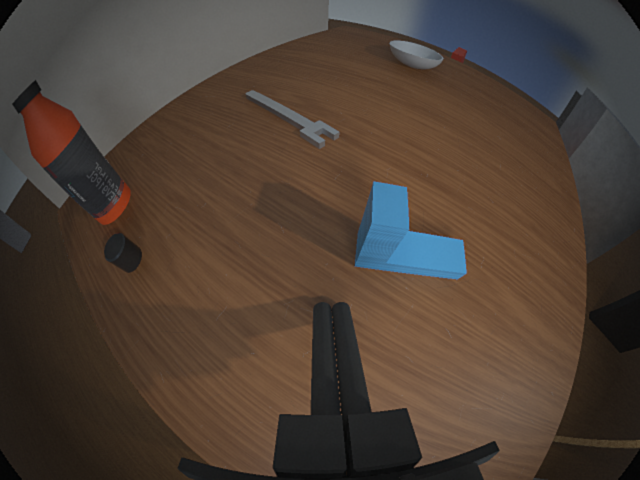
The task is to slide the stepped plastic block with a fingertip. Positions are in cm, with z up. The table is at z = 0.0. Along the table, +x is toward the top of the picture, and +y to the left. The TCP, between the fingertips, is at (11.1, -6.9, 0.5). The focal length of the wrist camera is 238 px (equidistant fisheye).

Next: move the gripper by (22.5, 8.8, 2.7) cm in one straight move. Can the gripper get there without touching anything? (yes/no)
yes
